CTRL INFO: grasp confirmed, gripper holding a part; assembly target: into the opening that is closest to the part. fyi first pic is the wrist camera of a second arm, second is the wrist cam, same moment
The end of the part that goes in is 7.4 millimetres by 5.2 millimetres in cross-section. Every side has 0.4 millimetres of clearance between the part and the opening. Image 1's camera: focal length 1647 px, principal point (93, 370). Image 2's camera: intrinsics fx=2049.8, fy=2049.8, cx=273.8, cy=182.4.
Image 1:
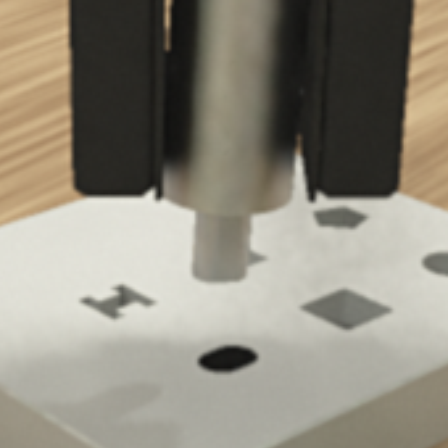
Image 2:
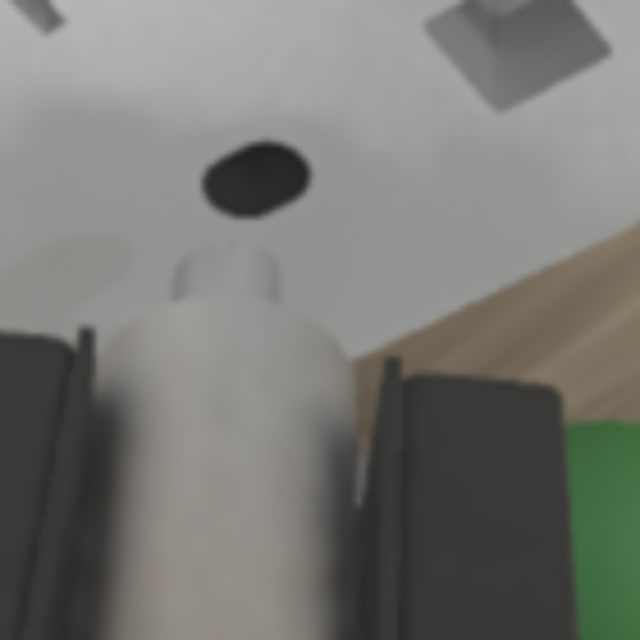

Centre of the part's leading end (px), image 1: (219, 275)
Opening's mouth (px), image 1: (227, 358)
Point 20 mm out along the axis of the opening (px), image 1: (230, 218)
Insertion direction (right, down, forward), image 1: [0.02, 0.88, 0.48]
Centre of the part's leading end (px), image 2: (227, 272)
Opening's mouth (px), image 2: (256, 180)
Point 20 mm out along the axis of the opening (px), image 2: (234, 380)
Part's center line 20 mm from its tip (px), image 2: (218, 492)
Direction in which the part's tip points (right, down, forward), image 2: [0.01, -0.63, 0.78]
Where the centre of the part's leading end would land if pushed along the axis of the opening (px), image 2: (240, 163)
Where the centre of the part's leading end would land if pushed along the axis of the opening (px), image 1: (217, 353)
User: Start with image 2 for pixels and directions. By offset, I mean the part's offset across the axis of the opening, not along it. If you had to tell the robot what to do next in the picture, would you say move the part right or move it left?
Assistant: I'd say move it right.
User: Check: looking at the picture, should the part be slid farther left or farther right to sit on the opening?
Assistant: Farther right
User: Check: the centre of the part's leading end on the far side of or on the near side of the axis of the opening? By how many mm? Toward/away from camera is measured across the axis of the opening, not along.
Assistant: 1.4 mm to the near side
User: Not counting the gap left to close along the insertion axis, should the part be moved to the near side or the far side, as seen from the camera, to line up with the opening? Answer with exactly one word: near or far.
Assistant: far
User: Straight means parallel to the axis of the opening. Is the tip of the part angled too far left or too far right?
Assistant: Too far left
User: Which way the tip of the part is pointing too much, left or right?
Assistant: It points too much to the left.
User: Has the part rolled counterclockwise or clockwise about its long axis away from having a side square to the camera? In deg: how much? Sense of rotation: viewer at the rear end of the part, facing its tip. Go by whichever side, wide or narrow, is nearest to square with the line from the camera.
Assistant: 15° counterclockwise
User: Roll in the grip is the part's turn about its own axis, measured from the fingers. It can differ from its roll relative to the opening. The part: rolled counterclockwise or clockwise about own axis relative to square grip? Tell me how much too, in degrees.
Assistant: 17° counterclockwise
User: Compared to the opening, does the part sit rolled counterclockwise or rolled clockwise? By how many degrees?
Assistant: 25° clockwise
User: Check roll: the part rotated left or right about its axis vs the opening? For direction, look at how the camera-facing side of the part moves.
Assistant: Right
